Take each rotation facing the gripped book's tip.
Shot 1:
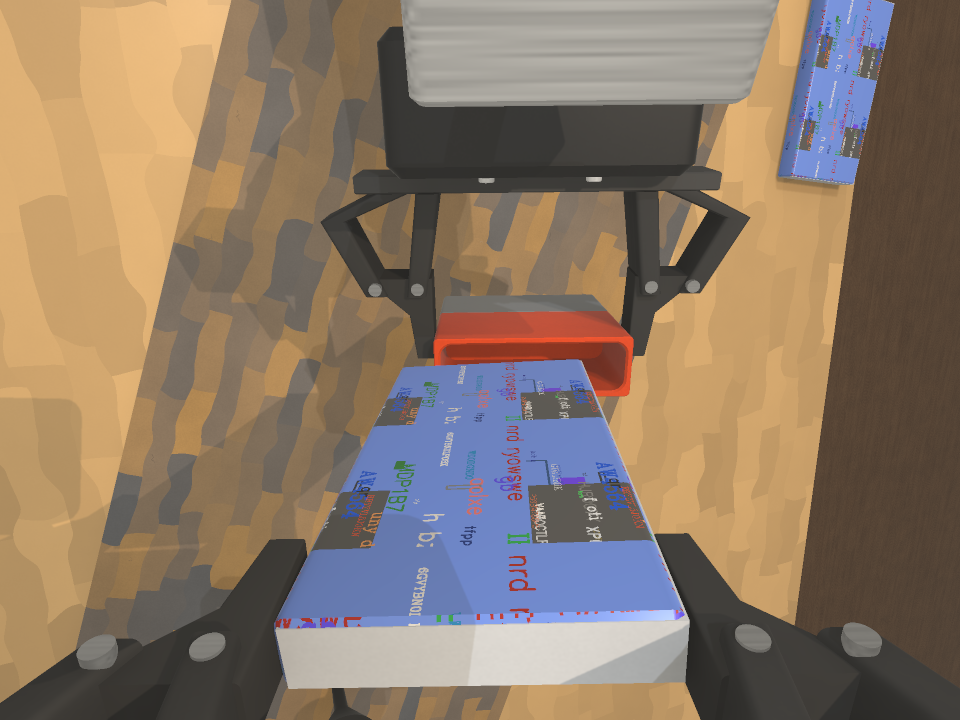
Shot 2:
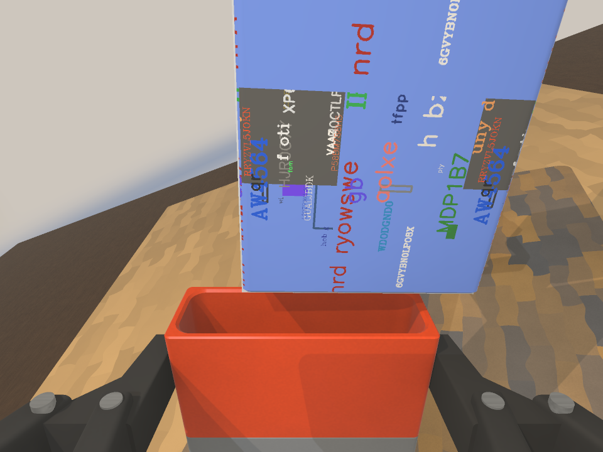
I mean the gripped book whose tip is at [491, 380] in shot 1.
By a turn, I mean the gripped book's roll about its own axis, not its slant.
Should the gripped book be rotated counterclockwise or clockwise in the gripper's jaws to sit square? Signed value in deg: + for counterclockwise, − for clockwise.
3
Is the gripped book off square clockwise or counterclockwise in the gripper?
Clockwise
